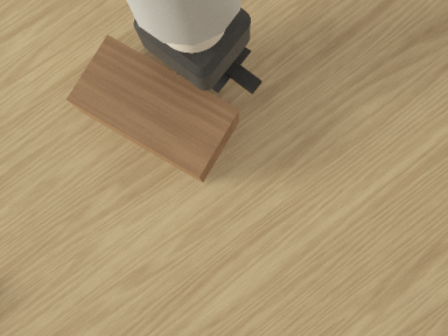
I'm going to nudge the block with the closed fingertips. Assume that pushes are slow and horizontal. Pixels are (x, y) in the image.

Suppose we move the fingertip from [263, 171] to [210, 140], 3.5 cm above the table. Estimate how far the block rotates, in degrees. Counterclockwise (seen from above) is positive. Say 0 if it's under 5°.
0

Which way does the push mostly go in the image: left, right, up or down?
left
